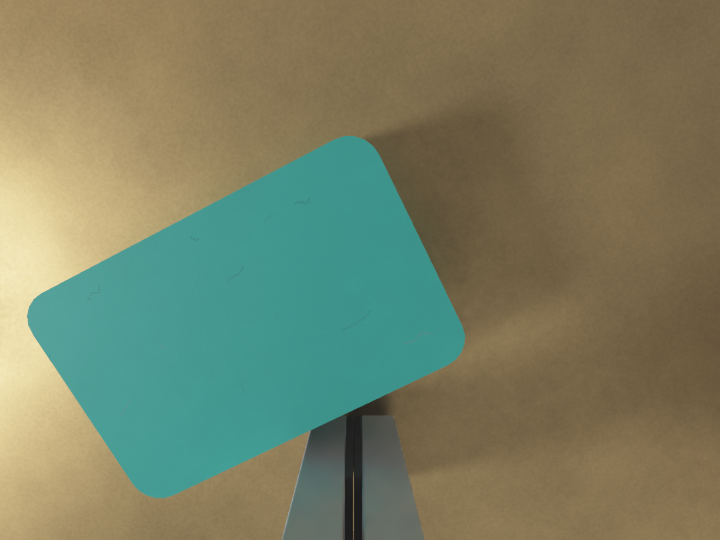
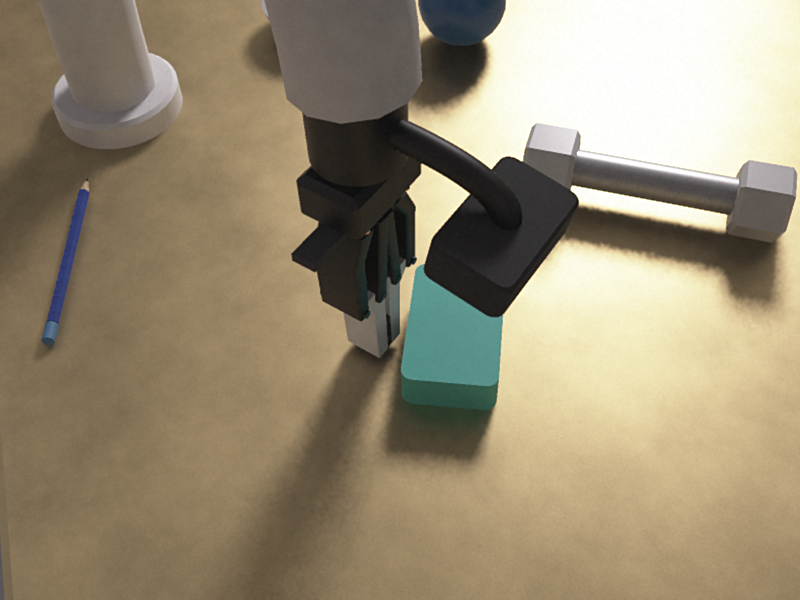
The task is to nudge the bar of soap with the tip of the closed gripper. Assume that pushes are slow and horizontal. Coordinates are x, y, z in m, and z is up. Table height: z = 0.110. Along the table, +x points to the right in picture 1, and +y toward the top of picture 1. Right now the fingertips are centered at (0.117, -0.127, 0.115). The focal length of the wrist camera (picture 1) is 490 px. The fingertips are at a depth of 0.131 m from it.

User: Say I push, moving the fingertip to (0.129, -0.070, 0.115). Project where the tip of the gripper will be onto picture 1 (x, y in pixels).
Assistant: (400, 245)

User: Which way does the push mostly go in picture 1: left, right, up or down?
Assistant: up

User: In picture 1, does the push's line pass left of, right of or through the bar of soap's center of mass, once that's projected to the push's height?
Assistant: Right of it

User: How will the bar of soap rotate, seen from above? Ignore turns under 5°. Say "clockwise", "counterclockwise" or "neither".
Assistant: counterclockwise

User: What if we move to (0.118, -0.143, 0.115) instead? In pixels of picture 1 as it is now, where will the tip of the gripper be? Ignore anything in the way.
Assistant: (355, 509)
